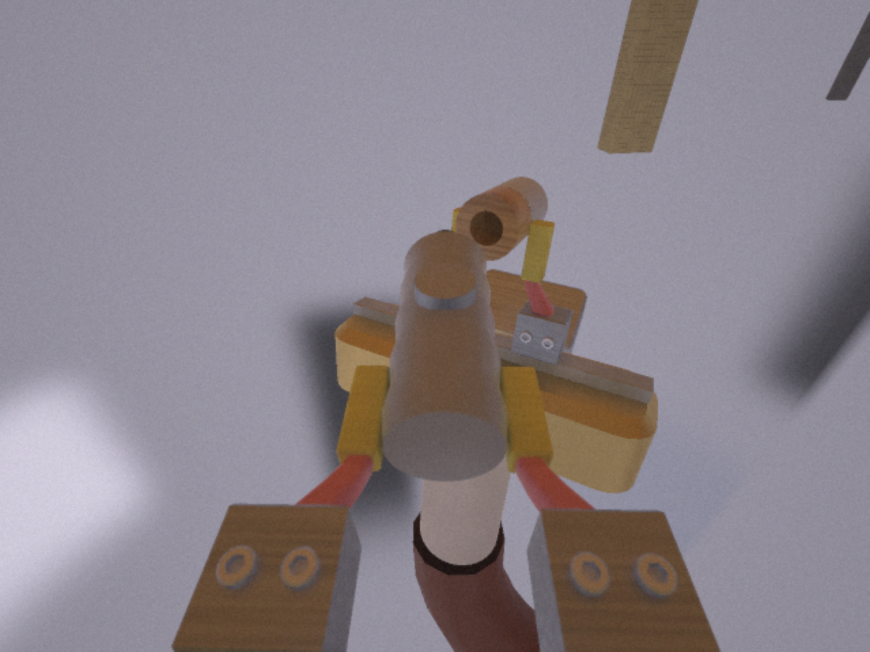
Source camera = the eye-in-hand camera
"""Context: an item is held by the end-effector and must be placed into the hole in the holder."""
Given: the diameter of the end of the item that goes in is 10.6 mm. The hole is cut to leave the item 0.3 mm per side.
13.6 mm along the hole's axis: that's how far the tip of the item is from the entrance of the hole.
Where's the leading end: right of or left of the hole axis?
left
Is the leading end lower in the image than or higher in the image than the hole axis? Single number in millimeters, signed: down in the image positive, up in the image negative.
2.5
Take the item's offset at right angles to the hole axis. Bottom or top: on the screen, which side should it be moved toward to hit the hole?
top
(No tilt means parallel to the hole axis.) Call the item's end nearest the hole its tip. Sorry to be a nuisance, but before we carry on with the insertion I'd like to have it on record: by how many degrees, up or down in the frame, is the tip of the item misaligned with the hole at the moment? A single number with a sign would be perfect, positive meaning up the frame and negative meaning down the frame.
+12°
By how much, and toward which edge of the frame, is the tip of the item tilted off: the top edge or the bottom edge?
12° toward the top edge
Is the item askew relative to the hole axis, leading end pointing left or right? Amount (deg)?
left, 25 deg
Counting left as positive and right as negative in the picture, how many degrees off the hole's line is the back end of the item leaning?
-25°
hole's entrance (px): (486, 228)
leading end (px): (445, 244)
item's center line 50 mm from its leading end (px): (444, 365)
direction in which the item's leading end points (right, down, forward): [0.02, -0.65, 0.76]
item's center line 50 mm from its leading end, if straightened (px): (339, 311)
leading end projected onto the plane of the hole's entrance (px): (463, 233)
